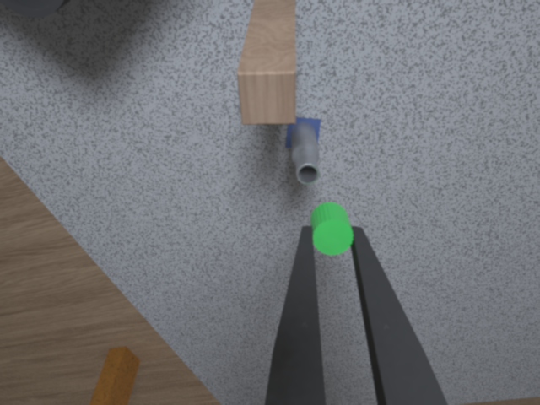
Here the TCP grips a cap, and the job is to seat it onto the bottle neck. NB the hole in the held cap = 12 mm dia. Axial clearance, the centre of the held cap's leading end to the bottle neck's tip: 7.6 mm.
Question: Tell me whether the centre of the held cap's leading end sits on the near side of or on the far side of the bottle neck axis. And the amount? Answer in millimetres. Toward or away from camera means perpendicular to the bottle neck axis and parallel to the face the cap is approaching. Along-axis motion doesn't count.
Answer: 19.4 mm to the far side

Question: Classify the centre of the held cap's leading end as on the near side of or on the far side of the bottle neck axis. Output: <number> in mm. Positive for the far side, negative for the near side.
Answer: +19.4

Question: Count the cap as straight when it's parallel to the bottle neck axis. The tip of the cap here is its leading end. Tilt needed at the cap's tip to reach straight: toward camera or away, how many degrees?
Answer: Toward, 4°

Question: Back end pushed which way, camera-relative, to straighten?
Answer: Away from the camera.

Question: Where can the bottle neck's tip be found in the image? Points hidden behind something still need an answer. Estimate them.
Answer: (307, 174)

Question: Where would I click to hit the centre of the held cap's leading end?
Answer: (328, 218)

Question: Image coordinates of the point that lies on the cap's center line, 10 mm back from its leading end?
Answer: (331, 229)

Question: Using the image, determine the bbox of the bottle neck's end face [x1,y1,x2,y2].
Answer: [296, 163, 319, 184]

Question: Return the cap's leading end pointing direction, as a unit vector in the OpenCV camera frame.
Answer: [0.03, -0.41, 0.91]

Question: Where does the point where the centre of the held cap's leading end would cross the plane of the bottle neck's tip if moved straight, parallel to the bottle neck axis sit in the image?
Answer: (327, 210)

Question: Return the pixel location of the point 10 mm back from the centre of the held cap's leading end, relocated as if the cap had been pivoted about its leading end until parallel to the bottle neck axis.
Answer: (331, 230)
